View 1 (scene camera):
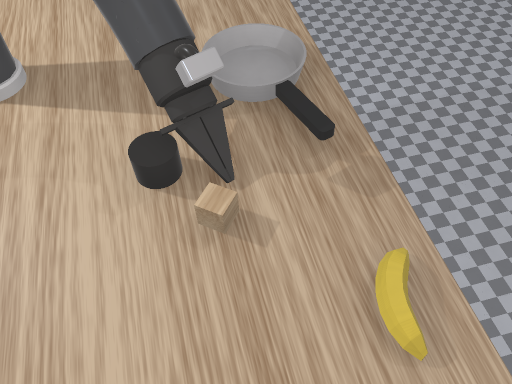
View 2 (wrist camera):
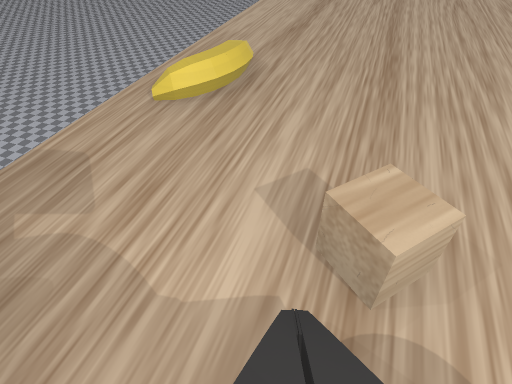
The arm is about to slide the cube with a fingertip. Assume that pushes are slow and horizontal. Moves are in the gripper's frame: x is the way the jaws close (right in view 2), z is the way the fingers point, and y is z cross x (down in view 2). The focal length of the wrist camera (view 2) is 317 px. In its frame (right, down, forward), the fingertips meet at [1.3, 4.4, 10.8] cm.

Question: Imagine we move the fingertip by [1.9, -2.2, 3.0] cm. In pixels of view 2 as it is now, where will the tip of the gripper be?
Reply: [332, 236]

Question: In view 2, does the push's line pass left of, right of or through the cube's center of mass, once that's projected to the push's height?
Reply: Left of it

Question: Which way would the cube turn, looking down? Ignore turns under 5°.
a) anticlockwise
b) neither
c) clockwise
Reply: c
